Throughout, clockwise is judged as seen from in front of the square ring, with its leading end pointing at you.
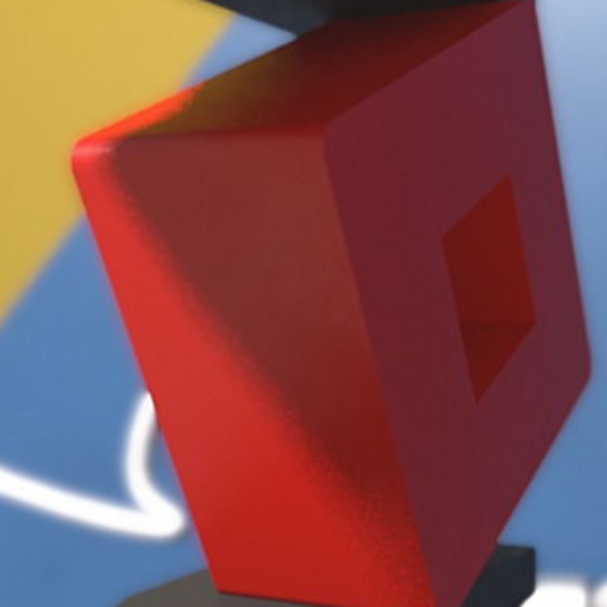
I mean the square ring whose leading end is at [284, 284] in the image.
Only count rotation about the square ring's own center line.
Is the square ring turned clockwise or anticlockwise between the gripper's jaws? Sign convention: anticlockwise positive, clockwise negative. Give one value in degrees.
-25
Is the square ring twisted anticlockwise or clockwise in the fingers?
clockwise
